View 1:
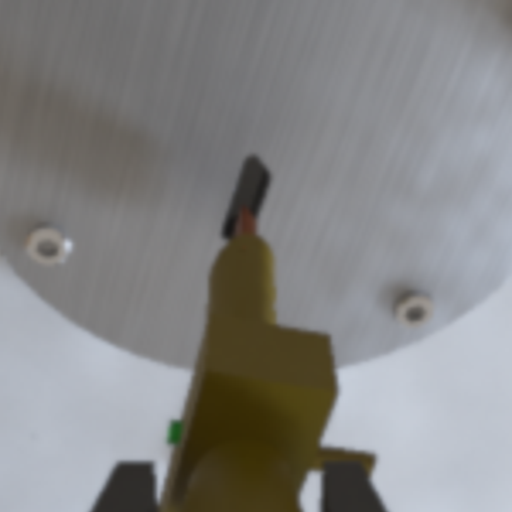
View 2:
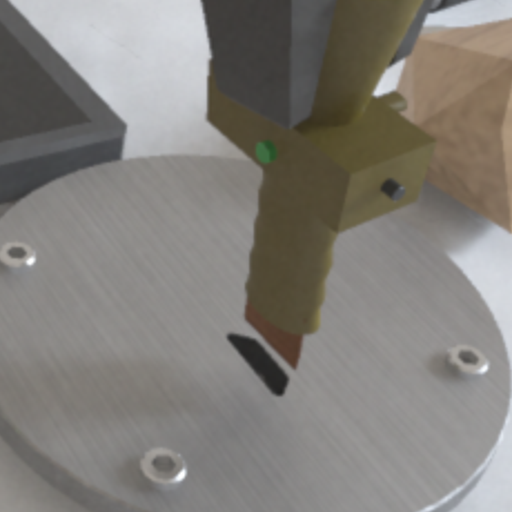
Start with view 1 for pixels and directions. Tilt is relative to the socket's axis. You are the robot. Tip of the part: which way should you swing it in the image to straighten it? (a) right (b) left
b
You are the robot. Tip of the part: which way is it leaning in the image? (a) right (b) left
a
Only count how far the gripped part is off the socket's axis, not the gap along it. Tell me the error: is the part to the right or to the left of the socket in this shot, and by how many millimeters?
To the left, 1.7 millimeters
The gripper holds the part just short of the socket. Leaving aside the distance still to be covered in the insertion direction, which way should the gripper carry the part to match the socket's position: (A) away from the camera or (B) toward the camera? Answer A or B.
B
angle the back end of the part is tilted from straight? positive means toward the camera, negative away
+3°
